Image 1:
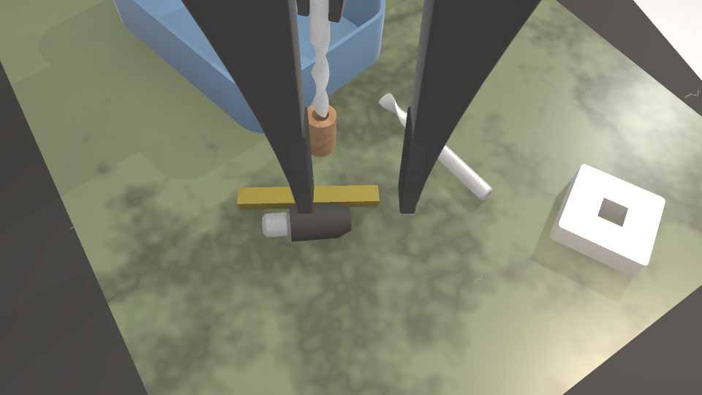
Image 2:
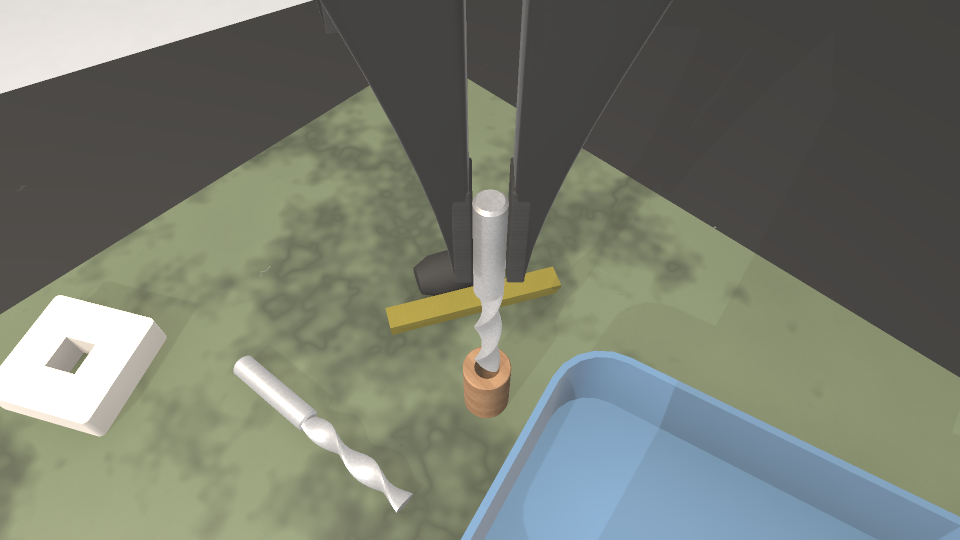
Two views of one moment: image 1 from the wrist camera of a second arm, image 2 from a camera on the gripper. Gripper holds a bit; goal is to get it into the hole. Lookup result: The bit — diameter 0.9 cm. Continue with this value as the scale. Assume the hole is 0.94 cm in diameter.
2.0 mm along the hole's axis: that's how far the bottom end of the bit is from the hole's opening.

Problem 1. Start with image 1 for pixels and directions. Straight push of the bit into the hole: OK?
Yes. It's lined up and straight, so guide it straight in.
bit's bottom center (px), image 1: (320, 112)
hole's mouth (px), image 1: (320, 114)
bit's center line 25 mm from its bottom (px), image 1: (320, 78)
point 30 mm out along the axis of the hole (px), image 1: (320, 74)
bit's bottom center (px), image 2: (487, 364)
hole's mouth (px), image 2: (487, 367)
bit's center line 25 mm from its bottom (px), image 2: (487, 329)
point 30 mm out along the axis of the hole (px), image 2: (488, 325)
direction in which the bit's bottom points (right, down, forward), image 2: [0.00, 0.58, 0.82]
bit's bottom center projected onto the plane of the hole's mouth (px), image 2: (487, 367)
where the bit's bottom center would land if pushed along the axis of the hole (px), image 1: (320, 114)
